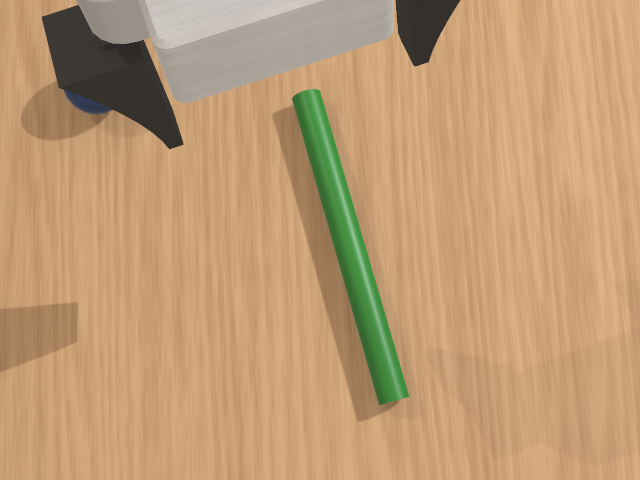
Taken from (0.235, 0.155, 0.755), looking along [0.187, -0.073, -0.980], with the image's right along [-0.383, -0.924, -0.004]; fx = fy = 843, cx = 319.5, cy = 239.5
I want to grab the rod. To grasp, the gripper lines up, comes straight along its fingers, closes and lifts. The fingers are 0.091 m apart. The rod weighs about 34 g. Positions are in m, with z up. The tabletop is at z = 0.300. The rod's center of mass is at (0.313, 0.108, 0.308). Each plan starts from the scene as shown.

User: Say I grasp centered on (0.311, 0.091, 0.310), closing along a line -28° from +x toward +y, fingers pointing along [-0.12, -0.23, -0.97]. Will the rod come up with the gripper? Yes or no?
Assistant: No

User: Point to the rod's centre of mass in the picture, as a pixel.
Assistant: (348, 242)

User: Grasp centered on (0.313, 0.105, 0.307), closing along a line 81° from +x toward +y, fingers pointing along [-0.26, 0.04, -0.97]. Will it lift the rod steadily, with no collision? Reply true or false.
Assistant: true

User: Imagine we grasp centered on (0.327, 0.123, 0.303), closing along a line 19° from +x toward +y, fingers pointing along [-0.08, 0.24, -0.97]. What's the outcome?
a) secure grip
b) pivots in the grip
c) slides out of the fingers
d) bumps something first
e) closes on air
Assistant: d

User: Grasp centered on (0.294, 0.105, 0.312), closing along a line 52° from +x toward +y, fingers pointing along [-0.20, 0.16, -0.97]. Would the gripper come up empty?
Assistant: Yes
